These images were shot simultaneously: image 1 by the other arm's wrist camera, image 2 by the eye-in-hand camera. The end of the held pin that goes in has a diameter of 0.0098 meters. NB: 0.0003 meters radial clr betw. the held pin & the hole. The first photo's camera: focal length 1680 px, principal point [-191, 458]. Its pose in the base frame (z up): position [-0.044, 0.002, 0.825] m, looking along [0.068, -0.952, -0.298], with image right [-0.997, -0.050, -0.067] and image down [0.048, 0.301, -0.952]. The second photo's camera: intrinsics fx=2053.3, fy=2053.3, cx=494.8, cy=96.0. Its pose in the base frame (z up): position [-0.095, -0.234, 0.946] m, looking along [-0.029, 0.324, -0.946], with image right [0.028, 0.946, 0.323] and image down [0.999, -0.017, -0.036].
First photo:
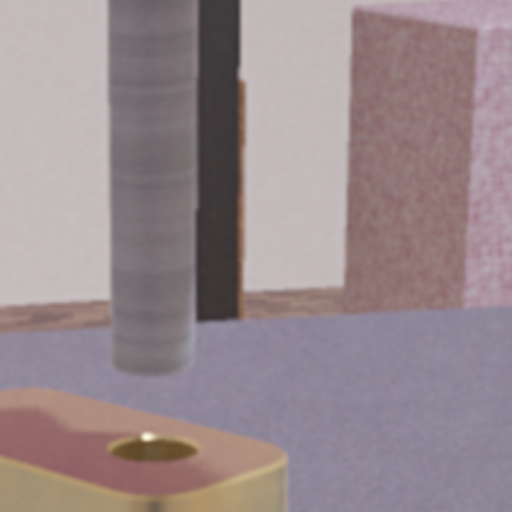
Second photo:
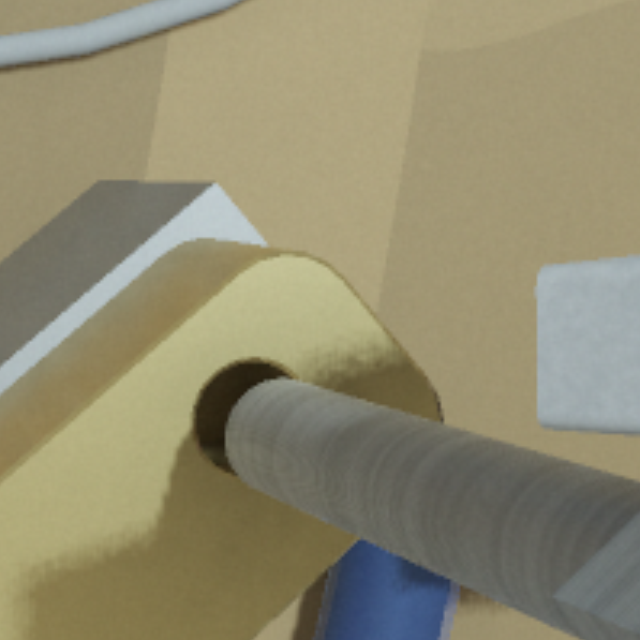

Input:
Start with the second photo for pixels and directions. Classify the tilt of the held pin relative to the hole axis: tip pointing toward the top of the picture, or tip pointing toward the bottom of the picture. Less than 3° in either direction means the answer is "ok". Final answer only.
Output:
ok
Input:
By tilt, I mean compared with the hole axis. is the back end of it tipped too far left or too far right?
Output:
right
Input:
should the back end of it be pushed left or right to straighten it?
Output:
left
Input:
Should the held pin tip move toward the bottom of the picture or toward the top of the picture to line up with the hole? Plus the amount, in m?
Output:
0.000 m
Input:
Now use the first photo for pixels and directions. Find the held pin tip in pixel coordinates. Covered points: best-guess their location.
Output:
[152, 361]
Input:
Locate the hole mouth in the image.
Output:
[154, 448]
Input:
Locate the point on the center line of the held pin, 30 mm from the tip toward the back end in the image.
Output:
[152, 111]
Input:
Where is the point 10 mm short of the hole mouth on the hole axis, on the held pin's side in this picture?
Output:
[153, 368]
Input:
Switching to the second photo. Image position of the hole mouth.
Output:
[253, 420]
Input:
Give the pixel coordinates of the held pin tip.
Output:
[280, 436]
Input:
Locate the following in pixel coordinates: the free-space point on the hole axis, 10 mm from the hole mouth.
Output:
[278, 433]
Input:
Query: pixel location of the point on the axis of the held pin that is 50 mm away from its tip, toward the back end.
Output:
[539, 533]
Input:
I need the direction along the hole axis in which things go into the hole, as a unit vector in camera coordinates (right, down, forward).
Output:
[-0.32, 0.04, 0.95]
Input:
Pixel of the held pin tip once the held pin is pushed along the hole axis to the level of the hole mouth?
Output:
[253, 421]
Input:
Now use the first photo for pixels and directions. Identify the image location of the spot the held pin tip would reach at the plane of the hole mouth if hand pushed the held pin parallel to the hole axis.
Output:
[152, 448]
